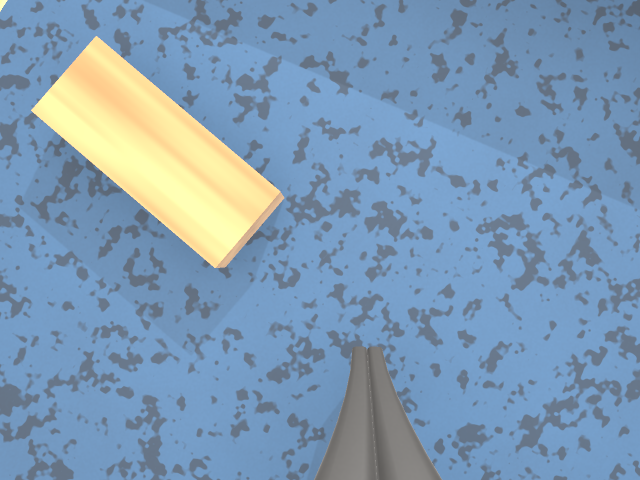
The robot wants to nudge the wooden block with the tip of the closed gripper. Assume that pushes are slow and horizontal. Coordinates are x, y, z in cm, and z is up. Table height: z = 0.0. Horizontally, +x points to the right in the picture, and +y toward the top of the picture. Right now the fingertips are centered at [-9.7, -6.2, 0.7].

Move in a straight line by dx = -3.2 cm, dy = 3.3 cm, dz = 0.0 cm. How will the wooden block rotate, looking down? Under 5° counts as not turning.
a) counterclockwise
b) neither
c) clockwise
b

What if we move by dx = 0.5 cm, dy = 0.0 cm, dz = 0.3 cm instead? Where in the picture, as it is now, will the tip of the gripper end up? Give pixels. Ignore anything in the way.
[388, 364]
